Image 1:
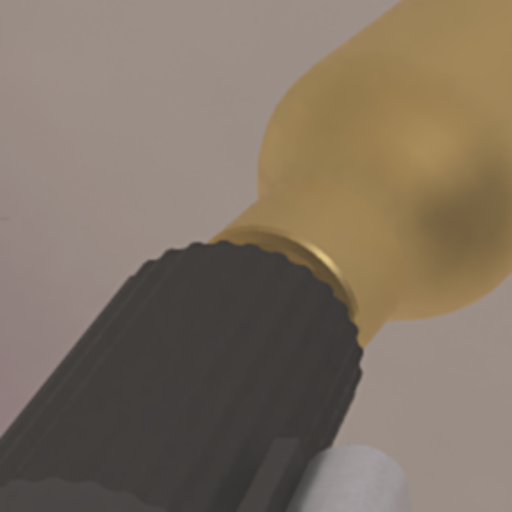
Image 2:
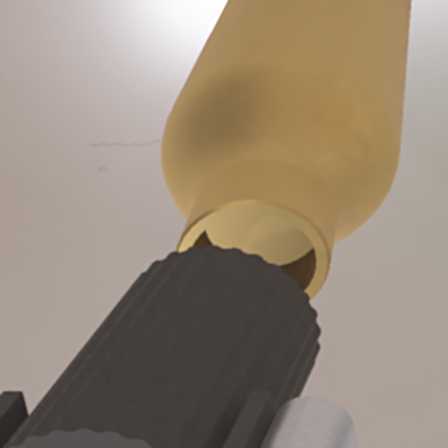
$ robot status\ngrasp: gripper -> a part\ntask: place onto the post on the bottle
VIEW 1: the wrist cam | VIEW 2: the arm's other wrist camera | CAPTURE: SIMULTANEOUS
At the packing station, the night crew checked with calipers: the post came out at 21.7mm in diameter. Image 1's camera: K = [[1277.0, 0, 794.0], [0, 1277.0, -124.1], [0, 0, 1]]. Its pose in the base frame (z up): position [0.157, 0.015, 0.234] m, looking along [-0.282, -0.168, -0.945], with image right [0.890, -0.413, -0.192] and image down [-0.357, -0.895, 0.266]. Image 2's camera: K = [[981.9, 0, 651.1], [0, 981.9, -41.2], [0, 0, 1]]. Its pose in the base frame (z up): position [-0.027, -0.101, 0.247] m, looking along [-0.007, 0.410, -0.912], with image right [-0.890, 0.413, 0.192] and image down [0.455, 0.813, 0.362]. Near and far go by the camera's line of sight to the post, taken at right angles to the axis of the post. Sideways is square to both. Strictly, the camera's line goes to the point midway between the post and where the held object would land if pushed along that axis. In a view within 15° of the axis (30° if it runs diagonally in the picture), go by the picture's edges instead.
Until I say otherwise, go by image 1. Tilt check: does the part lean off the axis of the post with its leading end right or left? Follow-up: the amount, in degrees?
Left, 10°
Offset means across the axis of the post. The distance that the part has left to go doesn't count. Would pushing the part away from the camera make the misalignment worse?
No
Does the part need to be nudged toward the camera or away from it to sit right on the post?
Away from it
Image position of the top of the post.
(272, 311)
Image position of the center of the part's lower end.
(236, 348)
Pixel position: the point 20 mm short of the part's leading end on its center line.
(146, 494)
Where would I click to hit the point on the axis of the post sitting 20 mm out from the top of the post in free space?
(156, 429)
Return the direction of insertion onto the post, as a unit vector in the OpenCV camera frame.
[0.19, -0.27, 0.94]
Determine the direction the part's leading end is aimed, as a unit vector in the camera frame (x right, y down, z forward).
[0.00, -0.32, 0.95]
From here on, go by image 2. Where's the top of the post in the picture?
(253, 263)
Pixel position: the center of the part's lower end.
(224, 327)
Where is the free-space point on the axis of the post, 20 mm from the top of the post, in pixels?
(225, 363)
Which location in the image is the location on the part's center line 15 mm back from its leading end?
(174, 409)
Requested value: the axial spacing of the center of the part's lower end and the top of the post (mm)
10.0 mm
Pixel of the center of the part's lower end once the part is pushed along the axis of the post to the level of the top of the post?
(238, 280)
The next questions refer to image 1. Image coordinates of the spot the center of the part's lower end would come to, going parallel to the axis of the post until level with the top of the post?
(289, 294)
